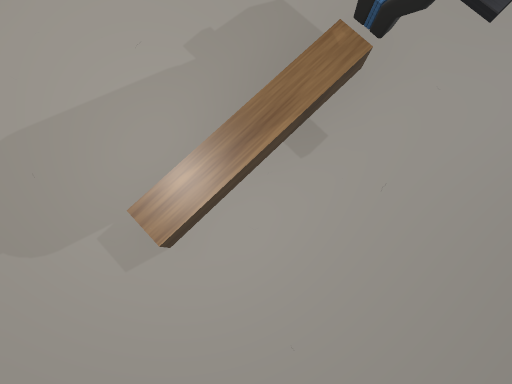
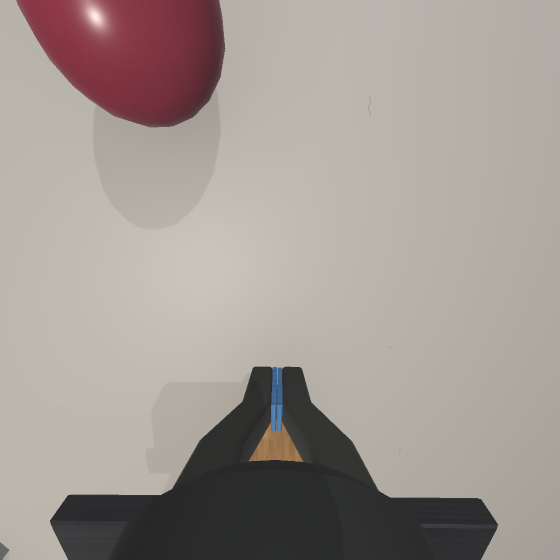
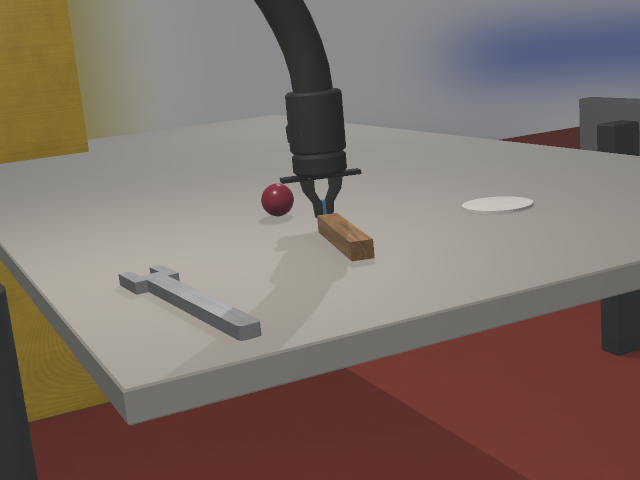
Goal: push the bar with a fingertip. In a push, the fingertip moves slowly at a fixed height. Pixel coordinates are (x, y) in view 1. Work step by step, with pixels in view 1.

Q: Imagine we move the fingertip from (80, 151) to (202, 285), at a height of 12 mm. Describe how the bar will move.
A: Center of mass: (256, 131)
Looking along the push, its line passes 82 mm right of the center of mass.
Pushing on the right turns it counterclockwise.
Answer: It slides, and turns counterclockwise by about 30° (seen from above).
